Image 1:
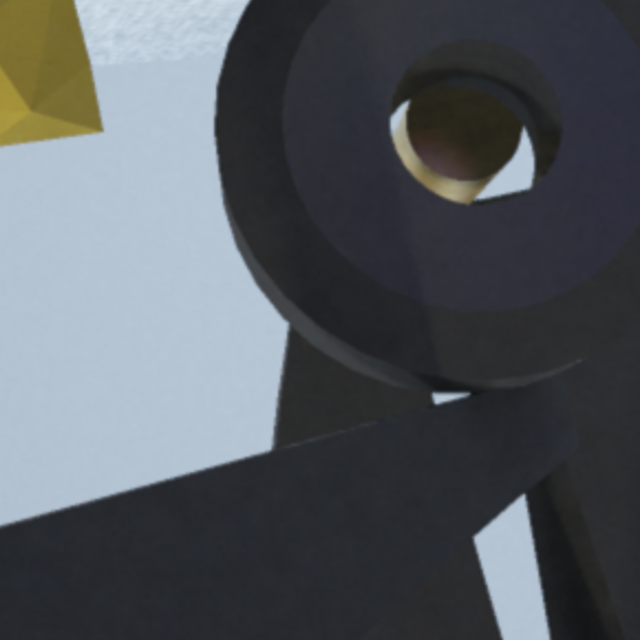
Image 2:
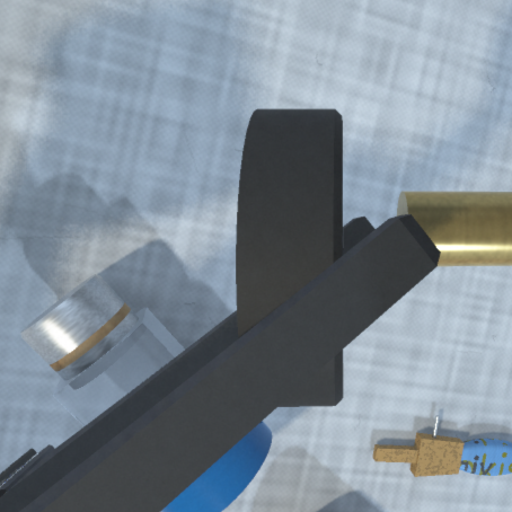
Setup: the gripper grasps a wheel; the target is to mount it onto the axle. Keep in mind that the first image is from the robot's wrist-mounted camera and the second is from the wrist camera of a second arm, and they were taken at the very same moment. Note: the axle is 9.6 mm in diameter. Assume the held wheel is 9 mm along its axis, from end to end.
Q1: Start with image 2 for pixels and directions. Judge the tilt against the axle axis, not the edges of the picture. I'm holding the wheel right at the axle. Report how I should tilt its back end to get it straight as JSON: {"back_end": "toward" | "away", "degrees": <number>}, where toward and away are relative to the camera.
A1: {"back_end": "toward", "degrees": 4}

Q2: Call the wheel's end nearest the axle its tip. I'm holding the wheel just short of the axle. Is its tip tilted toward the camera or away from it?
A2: Toward the camera.

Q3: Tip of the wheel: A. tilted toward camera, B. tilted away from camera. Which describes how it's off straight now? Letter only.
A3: A

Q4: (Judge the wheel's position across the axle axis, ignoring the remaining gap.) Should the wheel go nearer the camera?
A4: No

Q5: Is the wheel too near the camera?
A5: Yes

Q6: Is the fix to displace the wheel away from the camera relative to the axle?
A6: Yes

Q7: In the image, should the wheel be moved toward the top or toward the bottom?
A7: Top

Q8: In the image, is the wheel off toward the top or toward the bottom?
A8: Bottom
